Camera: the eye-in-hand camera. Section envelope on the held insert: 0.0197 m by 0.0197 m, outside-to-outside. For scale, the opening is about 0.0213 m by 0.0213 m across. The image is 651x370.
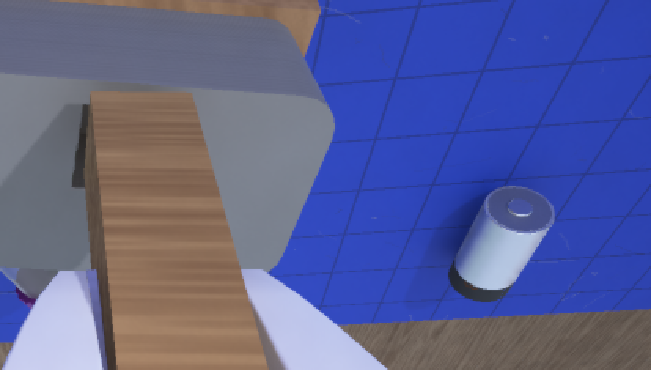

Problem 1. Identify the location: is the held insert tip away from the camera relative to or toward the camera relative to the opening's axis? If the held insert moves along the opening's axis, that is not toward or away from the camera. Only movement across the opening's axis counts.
toward

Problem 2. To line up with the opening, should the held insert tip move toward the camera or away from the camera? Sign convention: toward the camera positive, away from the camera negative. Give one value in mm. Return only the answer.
-8

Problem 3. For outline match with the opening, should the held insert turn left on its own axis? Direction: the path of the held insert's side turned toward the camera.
no

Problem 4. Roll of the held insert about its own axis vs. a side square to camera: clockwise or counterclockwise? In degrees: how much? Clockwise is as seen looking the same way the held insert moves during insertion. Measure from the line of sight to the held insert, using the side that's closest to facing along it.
clockwise, 14.0°

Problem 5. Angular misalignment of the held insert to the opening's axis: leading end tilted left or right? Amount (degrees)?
0.0°

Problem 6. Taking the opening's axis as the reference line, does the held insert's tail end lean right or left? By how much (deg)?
0.0°
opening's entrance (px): (126, 152)
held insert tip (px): (135, 135)
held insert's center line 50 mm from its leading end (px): (165, 315)
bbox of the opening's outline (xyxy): [71, 105, 186, 194]
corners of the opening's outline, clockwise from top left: (83, 105), (186, 112), (164, 194), (71, 188)
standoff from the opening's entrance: 6 mm
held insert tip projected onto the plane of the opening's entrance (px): (133, 119)
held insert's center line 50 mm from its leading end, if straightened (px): (165, 315)
